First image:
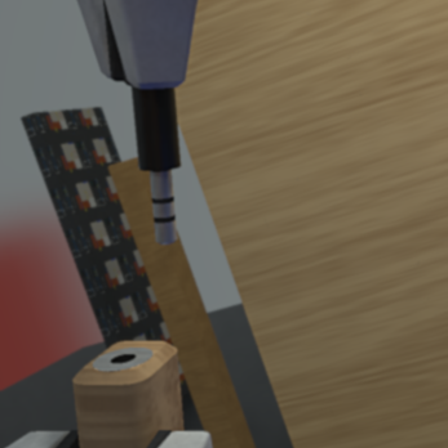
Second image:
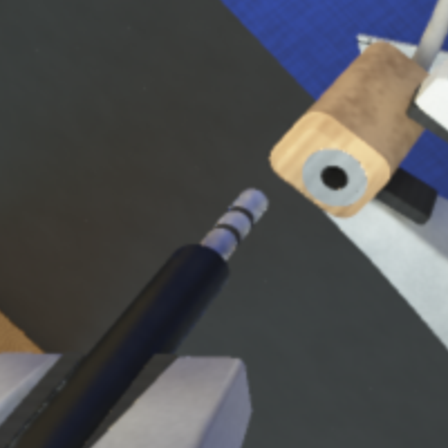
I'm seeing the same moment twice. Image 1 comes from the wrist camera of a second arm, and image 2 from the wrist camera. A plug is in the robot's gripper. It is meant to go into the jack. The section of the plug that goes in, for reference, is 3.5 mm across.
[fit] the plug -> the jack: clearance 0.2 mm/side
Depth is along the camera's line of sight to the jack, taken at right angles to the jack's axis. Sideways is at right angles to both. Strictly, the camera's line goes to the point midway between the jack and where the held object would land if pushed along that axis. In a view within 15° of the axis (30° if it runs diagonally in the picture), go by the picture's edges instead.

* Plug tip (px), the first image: [166, 242]
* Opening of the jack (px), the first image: [123, 359]
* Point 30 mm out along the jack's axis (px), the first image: [107, 193]
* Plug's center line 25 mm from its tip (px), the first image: [154, 105]
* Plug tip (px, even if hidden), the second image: [255, 199]
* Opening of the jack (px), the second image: [334, 177]
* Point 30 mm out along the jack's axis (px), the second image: [225, 314]
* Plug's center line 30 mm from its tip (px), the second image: [120, 368]
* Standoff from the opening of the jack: 19 mm
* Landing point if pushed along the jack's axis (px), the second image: [323, 122]
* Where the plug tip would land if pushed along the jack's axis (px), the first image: [175, 343]

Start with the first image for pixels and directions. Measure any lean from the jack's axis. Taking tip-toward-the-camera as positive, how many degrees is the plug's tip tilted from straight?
-2 degrees

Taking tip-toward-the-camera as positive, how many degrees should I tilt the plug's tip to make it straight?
2 degrees

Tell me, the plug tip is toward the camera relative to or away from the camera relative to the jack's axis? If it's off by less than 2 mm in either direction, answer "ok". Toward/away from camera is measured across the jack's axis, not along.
Away

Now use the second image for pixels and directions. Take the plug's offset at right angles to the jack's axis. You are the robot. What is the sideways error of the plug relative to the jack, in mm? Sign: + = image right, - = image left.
-6 mm
